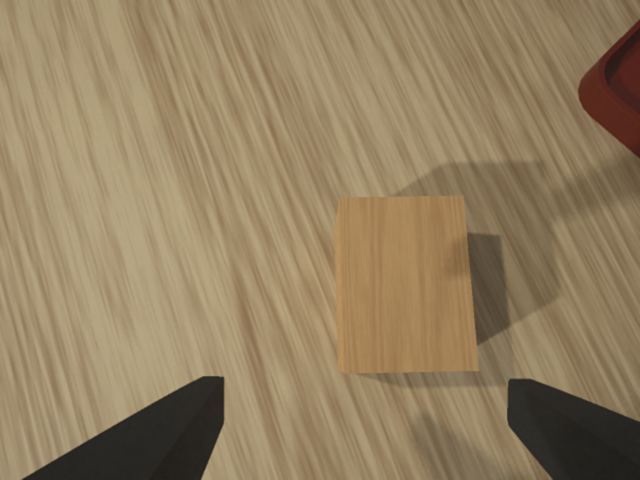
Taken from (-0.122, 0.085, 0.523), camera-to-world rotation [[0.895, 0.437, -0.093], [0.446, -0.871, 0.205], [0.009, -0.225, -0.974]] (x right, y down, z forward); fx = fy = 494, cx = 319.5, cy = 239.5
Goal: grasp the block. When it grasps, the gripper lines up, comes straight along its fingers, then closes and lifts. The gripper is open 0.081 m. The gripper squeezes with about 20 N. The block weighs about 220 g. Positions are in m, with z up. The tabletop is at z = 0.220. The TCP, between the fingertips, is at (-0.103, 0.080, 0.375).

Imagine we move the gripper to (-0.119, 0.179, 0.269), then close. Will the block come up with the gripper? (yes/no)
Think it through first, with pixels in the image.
Open fingertips: (323, 194) and (473, 196)
Their height above the table: 0.049 m
Way in: clear.
The fingers overlap it by 0.023 m from their tips.
Width at the pads: 0.061 m
Once gripped, the pads press on it head-on.
Weight: about 220 g
Center of mass: (395, 289)
The pads can hold that.
Answer: yes

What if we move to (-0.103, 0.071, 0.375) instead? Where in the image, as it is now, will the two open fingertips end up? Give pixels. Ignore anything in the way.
(209, 427) and (496, 429)
